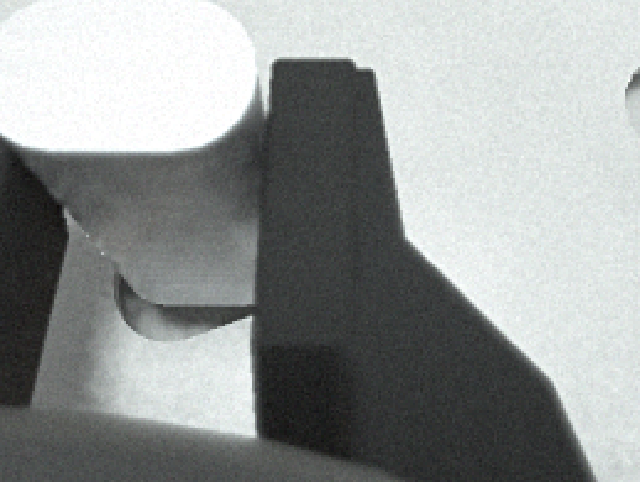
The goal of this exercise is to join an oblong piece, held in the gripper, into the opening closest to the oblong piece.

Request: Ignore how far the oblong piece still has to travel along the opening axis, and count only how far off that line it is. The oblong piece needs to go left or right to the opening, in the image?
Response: Left

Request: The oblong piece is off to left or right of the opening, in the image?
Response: Right

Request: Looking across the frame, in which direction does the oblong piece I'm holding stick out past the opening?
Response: To the right.

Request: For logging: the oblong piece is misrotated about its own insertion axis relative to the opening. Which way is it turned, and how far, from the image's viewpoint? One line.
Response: clockwise 19 degrees

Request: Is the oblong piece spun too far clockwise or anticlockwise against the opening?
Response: clockwise
